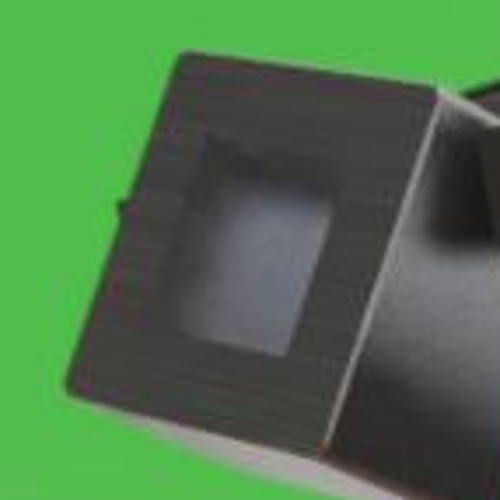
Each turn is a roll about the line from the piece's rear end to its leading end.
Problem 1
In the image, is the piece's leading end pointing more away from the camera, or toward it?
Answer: toward
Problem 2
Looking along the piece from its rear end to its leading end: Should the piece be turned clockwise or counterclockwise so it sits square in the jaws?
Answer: clockwise
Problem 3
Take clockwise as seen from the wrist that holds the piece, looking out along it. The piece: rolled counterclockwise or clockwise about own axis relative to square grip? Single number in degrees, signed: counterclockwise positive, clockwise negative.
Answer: +16
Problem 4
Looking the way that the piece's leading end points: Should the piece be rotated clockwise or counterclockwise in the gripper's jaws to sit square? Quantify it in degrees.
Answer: clockwise, 16 deg
